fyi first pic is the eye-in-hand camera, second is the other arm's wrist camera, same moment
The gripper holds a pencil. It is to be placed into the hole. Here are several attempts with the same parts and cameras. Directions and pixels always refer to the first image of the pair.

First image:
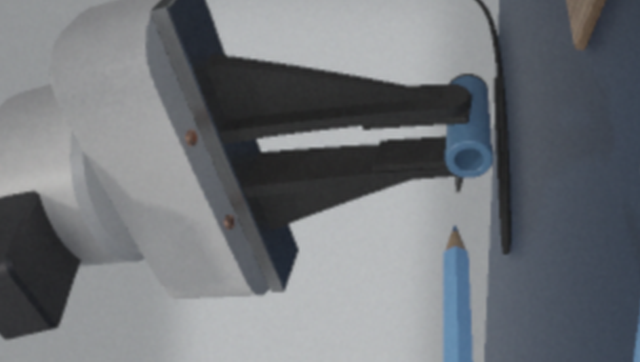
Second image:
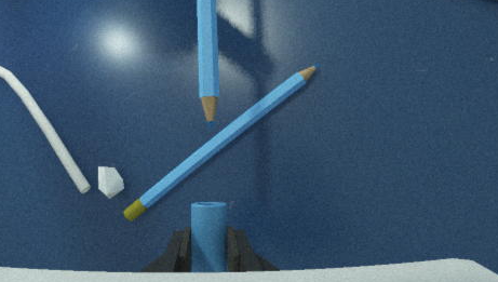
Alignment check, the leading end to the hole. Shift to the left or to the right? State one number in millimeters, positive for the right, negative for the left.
4

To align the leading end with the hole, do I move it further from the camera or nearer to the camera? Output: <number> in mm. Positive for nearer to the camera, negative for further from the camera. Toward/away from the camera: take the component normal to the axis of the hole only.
1

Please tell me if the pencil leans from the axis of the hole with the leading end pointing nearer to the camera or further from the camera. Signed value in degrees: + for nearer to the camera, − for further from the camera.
-2
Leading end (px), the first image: (455,226)
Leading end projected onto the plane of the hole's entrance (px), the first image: (454,163)

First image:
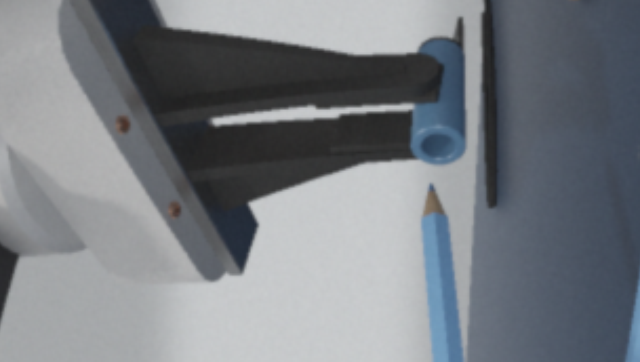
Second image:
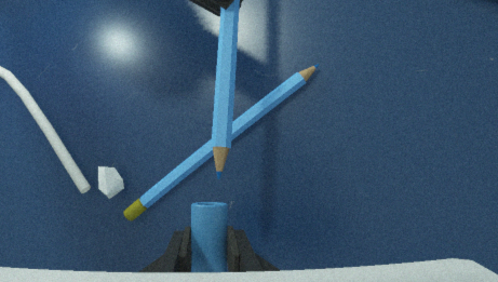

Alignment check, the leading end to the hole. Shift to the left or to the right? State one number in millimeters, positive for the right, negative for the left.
2

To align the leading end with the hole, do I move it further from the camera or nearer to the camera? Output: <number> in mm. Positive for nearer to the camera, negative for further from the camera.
4

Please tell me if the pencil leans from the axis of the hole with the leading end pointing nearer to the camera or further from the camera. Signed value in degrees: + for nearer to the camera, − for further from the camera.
3
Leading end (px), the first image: (431,183)
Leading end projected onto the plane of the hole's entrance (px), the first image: (431,157)

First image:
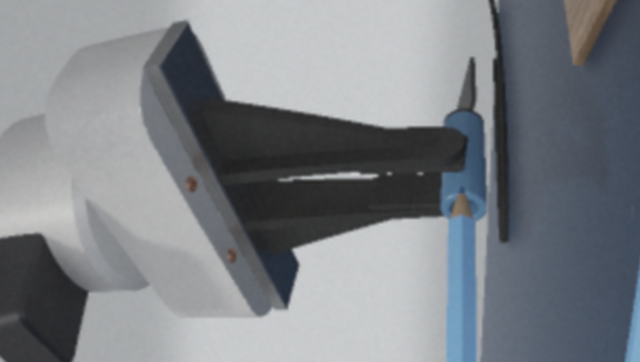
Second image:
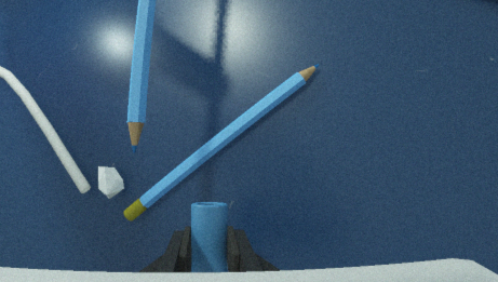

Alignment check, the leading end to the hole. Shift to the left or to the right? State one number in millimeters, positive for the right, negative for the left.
1

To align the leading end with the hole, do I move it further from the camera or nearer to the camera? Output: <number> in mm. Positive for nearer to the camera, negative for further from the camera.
-28

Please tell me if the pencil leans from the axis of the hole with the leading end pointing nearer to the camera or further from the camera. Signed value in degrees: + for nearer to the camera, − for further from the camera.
3
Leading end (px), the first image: (461,187)
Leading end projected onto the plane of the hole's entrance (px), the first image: (461,135)

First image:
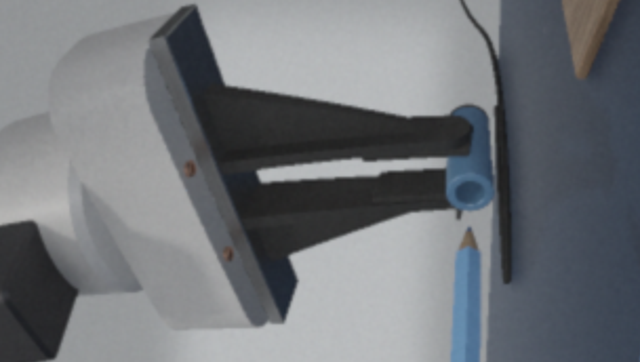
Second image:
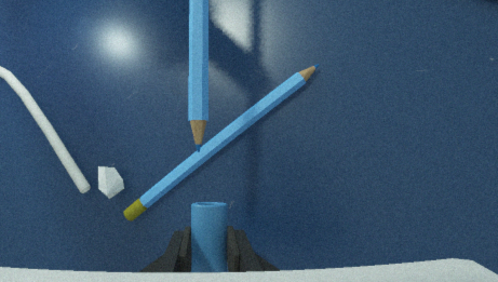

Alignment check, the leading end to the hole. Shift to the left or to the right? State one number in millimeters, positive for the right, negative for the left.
0

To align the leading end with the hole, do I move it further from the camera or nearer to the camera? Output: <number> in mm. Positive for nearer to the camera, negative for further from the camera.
-4

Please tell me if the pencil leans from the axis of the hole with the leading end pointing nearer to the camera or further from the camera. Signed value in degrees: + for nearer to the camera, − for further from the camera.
0
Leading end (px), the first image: (469,226)
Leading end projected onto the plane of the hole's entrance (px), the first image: (468,182)
